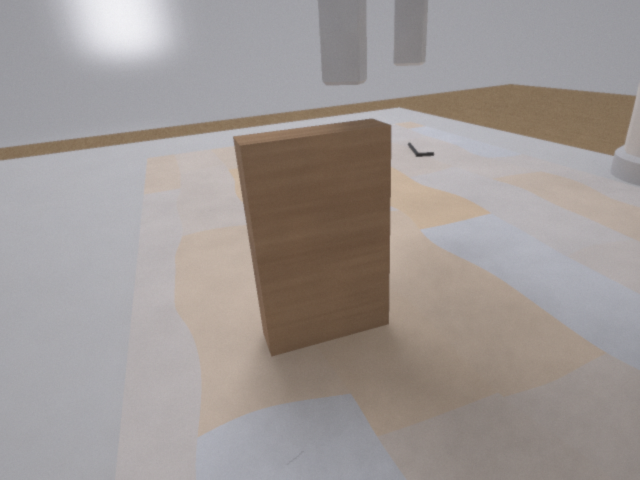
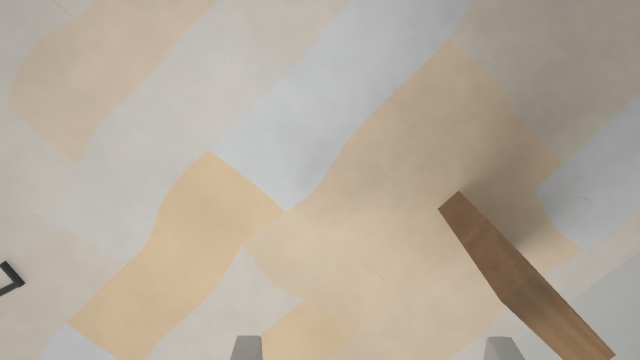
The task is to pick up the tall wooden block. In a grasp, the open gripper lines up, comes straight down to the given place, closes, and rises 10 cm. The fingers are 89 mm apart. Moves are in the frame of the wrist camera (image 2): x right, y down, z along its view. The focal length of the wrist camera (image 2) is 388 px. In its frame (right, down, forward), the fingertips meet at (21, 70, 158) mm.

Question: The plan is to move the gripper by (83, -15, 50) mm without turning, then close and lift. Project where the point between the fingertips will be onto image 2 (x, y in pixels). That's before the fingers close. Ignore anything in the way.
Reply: (514, 282)

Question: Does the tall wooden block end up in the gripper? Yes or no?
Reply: Yes

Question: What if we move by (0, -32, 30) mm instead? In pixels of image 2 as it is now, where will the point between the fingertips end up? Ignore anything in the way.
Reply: (363, 257)

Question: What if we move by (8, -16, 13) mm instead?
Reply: (385, 303)

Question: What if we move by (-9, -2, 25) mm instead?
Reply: (346, 324)

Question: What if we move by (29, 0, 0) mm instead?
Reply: (444, 351)

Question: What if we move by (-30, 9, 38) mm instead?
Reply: (303, 336)
